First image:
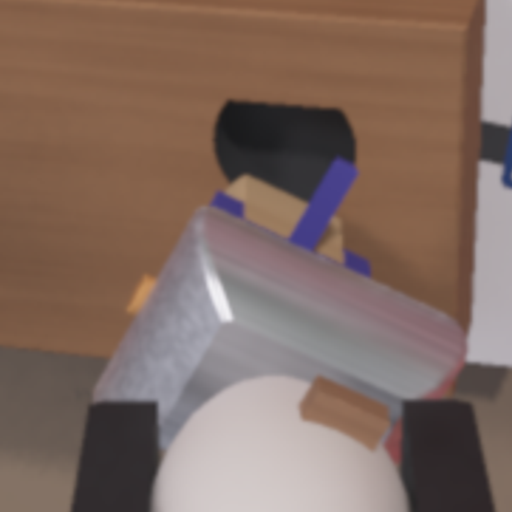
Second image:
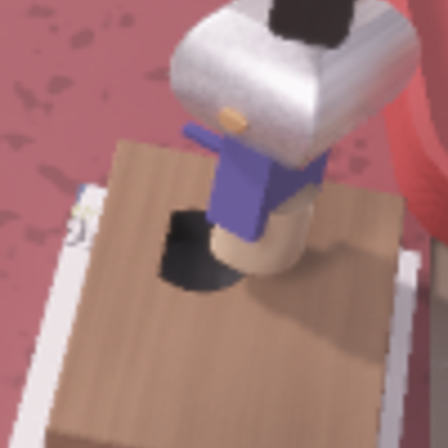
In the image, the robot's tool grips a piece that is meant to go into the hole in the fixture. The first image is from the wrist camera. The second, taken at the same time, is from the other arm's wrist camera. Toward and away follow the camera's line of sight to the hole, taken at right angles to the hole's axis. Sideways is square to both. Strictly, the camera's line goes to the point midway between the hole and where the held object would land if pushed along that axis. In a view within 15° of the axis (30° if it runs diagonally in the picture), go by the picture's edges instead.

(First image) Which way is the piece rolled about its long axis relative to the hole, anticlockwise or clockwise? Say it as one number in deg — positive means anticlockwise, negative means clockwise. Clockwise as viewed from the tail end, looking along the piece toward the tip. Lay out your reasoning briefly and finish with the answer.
Across its tip, its midline runs from (221, 199) to (329, 249)
Matched to the hole, that would run from (215, 224) to (337, 224)
So it's rolled about 28° clockwise
=> -28
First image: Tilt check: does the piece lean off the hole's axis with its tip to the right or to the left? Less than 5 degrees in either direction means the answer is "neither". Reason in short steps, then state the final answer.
Tip at (276, 224)
30 mm back along its center line: (279, 408)
If it were straight, that would be at (190, 401)
The difference has a component of 82.7 px to the right
At about 13.65 px/mm, that's 82.7 / 13.65 = 6.1 mm
Its tail end leans asin(6.1 / 30) = 12° that way, so its tip points to the left
=> left
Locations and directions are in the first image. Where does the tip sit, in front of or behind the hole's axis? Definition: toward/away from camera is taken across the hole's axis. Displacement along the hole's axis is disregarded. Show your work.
The first image: tip at (276, 224), hole at (284, 146)
The second image: tip at (253, 246), hole at (197, 250)
Let g be the gap along the axis, d the offset away from the first image's camera, and s the offset to the right in the first image
s ≈ 2.4 mm
In the first image it looks 6.4 mm out along the axis: 0.45 g + 0.89 d - 0.01 s = 6.4
In the second image it looks 1.8 mm out along the axis: 0.66 g - 0.31 d + 0.69 s = 1.8
Solving: g = 2.9 mm, d = 5.7 mm
=> behind
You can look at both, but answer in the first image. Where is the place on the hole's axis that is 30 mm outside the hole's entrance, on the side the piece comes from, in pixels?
(199, 309)
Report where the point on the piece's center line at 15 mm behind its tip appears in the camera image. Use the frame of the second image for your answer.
(279, 139)
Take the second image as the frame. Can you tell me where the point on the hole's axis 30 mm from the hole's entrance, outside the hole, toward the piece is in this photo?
(236, 65)
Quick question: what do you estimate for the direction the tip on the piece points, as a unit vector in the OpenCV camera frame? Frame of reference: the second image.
[-0.15, 0.78, 0.61]
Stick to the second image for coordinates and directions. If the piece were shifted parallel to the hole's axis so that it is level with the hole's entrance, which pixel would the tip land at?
(249, 261)
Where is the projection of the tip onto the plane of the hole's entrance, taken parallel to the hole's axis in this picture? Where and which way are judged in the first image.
(282, 210)
